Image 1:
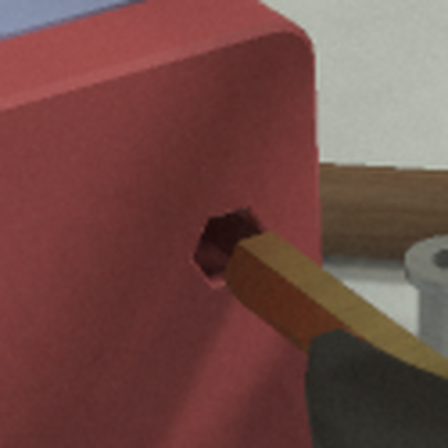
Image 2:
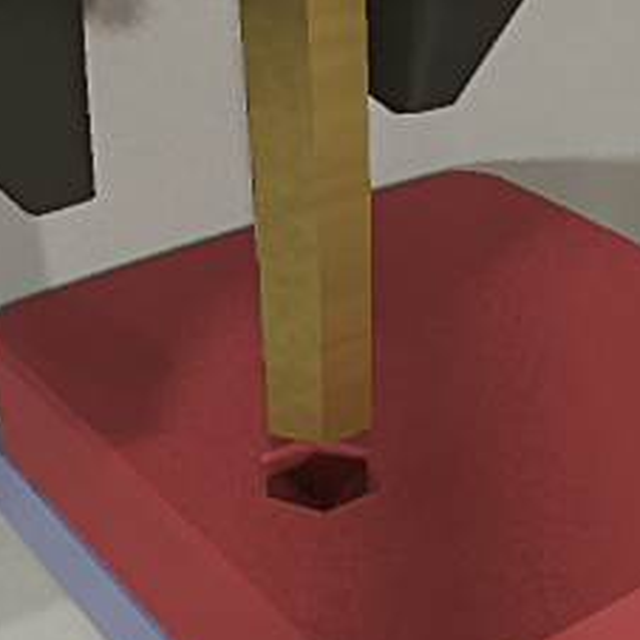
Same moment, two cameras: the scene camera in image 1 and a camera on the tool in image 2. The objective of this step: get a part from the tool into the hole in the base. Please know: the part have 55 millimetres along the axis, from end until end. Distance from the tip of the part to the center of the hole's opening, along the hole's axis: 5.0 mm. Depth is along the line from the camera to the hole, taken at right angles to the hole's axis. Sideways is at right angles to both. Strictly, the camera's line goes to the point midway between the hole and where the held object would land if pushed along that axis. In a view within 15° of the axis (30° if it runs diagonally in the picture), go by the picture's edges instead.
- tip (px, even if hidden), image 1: (253, 265)
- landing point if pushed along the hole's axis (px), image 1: (230, 247)
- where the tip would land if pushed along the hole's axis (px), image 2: (317, 472)
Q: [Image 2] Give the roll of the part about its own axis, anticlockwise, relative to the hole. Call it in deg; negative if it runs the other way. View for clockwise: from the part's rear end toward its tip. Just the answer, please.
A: 0.0
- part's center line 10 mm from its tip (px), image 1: (301, 301)
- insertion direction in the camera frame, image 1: [-0.54, -0.38, 0.75]
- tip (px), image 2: (317, 419)
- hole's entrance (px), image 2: (317, 472)
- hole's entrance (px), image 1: (230, 247)
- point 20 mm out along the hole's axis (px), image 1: (326, 321)
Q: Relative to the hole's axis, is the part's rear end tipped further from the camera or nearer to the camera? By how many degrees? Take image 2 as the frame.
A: nearer, 0.3°
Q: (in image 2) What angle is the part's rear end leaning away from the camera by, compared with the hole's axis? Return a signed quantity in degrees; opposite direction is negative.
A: -0.3
